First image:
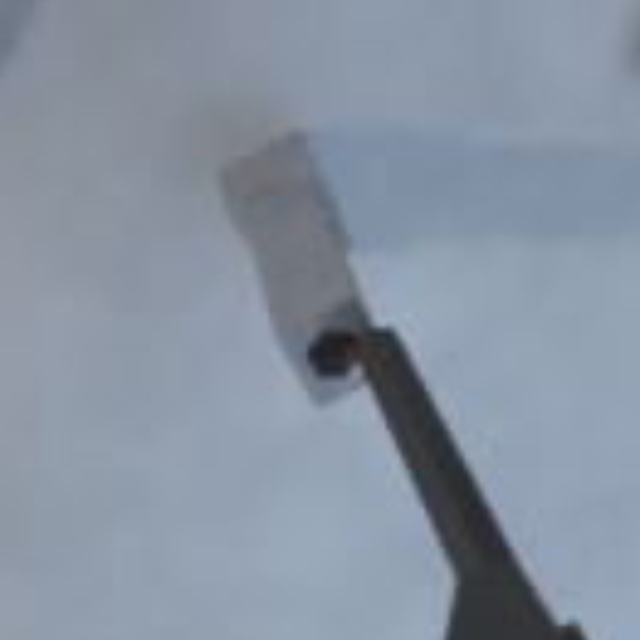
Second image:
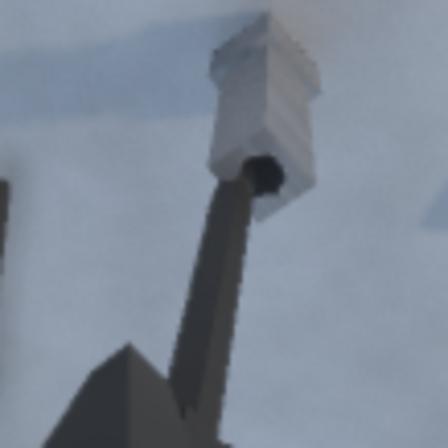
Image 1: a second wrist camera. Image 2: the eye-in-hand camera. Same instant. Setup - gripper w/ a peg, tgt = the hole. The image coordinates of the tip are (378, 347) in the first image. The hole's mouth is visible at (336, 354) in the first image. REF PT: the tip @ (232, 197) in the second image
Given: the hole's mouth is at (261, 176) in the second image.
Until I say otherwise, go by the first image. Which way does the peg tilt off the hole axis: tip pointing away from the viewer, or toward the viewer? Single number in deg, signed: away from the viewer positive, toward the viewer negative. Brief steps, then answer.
Tip at (378, 347)
30 mm back along its center line: (443, 481)
If it were straight, that would be at (433, 478)
The difference has a component of 6.4 px away from the viewer
At about 7.08 px/mm, that's 6.4 / 7.08 = 0.9 mm
Its back end leans asin(0.9 / 30) = 2° that way, so its tip points toward the viewer
Final answer: -2

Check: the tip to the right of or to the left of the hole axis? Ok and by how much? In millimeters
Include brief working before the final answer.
Tip at (378, 347), hole at (336, 354)
Gap along the axis ≈ 2.0 mm
Pushed straight in, it lands at (374, 340)
Its miss has a component of 41.3 px to the right
Scale that way ≈ 7.5 px/mm
Offset = 41.3 / 7.5 = 5.5 mm
Final answer: 5.5 mm right

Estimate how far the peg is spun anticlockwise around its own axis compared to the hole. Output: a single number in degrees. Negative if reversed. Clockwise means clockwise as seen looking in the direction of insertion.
0
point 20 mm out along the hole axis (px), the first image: (365, 436)
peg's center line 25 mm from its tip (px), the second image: (216, 279)
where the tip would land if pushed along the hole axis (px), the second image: (232, 192)
